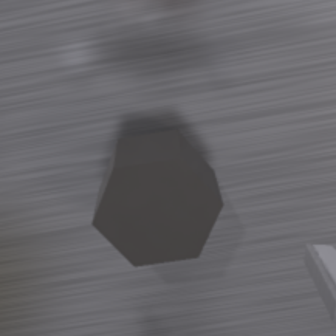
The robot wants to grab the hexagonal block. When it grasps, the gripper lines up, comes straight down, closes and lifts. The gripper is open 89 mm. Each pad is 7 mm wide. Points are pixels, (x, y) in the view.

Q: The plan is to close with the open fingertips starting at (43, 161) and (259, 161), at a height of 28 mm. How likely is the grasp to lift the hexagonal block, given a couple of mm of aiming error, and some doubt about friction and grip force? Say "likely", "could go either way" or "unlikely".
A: unlikely
